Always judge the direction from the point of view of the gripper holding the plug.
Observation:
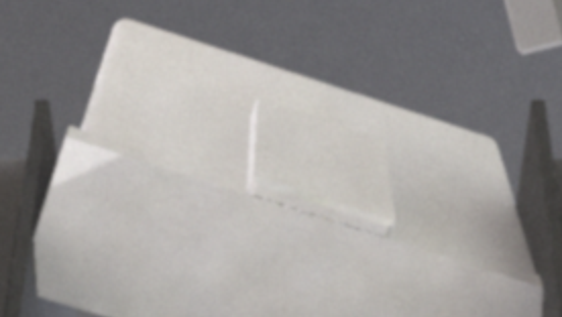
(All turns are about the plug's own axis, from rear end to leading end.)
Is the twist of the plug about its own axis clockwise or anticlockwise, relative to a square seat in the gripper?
Clockwise
